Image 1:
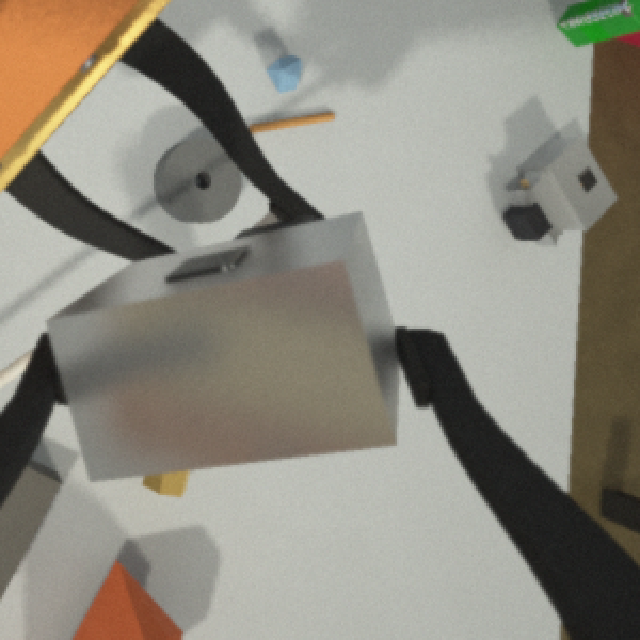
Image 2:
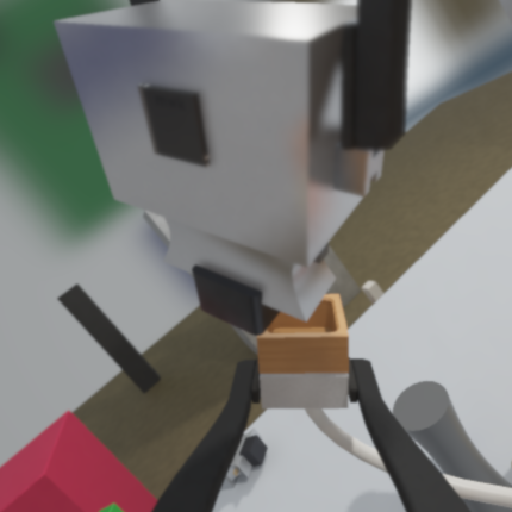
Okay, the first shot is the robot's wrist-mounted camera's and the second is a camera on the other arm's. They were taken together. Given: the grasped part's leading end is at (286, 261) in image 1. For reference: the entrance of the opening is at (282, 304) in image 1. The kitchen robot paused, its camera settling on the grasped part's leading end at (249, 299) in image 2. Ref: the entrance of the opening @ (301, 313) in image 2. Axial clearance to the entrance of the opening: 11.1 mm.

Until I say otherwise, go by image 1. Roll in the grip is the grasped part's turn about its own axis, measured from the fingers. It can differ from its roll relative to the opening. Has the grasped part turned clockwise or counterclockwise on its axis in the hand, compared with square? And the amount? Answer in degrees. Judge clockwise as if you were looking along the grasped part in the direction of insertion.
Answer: counterclockwise, 15°
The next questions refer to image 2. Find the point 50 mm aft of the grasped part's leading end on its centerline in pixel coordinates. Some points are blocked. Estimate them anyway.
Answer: (225, 101)
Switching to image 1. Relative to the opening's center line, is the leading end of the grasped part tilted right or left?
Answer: right
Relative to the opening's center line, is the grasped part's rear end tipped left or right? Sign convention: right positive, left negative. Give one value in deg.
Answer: -12
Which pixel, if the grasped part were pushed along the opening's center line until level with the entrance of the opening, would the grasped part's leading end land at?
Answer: (283, 239)
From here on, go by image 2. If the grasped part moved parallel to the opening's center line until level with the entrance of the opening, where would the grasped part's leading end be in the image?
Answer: (252, 338)
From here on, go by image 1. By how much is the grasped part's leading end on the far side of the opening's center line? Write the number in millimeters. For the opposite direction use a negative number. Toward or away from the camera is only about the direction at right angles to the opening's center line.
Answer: -18
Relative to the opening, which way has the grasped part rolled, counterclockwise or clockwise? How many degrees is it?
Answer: clockwise, 29°
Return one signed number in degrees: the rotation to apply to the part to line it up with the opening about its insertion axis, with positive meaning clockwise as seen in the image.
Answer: -29
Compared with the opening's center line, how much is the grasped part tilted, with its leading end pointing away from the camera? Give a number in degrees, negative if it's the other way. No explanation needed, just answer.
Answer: +14
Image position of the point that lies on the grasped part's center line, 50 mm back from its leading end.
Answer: (232, 342)
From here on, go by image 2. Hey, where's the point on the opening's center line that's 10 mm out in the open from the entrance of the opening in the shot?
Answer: (300, 282)
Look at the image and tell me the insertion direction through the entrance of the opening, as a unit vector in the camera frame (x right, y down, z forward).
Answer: [0.05, 0.95, 0.31]
